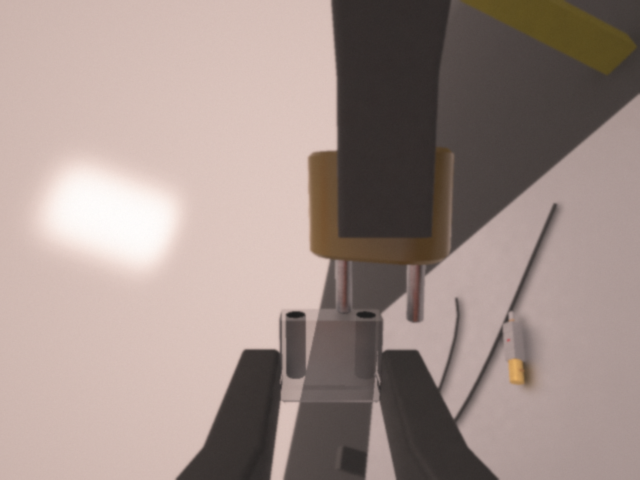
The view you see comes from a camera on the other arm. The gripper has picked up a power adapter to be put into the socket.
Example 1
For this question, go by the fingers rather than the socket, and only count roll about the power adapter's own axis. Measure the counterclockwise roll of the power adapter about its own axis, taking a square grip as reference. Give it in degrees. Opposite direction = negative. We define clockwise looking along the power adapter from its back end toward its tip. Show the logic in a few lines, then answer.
Across its tip, its midline runs from (336, 310) to (423, 321)
Square in the fingers, that would run from (334, 315) to (422, 316)
So it's rolled about 18° clockwise
So: -18

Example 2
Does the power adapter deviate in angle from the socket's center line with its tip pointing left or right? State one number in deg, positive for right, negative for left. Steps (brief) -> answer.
Tip at (378, 315)
10 mm back along its center line: (378, 279)
If it were straight, that would be at (379, 279)
The difference has a component of 0.8 px left
At about 3.88 px/mm, that's 0.8 / 3.88 = 0.2 mm
Its back end leans asin(0.2 / 10) = 1° that way, so its tip points right
So: 1

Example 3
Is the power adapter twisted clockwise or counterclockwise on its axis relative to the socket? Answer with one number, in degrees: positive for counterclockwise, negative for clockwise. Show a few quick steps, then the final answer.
Across its tip, its midline runs from (336, 310) to (423, 321)
Matched to the socket, that would run from (334, 316) to (421, 315)
So it's rolled about 22° clockwise
So: -22

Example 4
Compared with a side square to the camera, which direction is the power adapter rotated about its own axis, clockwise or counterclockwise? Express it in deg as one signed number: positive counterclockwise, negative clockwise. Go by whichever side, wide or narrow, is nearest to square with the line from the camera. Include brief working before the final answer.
Across its tip, its midline runs from (336, 310) to (423, 321)
Square to the camera, that would run from (334, 313) to (423, 317)
So it's rolled about 13° clockwise
So: -13

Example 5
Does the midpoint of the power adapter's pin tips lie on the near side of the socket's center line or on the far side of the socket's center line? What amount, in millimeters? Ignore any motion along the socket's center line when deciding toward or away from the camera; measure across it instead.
Near side, 0.4 mm

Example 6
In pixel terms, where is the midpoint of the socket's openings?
(330, 314)

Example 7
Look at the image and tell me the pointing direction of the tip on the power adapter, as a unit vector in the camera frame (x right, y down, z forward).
[0.02, 0.99, 0.16]

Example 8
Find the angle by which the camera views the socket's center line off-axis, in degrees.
69 degrees

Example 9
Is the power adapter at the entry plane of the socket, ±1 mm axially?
Yes

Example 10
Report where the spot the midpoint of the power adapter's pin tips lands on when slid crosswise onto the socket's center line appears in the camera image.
(330, 313)

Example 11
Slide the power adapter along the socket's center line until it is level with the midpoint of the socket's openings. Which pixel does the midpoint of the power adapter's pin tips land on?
(378, 317)
